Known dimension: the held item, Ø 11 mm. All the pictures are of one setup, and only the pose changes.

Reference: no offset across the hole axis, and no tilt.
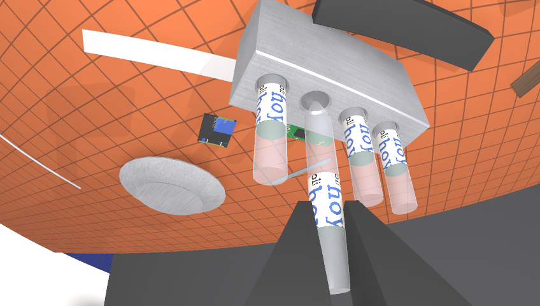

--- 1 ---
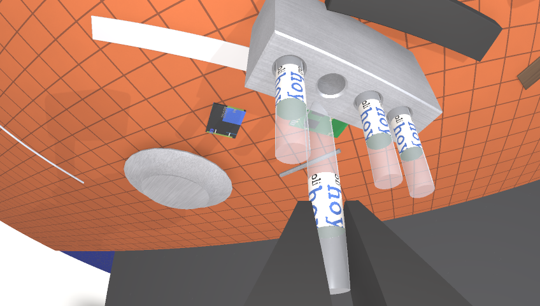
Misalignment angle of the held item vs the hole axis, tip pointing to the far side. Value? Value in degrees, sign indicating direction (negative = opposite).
0

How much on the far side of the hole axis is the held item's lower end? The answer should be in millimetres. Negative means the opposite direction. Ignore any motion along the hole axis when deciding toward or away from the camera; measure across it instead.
4.1

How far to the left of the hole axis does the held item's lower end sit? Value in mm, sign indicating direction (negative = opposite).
8.0
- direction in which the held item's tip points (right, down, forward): [0.01, -0.80, 0.60]

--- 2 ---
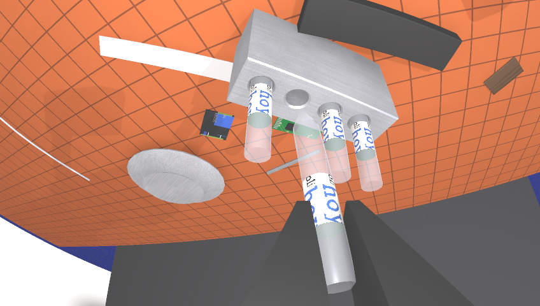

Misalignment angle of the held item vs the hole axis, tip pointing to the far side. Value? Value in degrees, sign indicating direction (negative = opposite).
7

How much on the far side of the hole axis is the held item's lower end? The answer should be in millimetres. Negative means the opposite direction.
-12.3

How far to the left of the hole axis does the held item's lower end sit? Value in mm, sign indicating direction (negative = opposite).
-1.9
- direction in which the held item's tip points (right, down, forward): [-0.07, -0.72, 0.69]
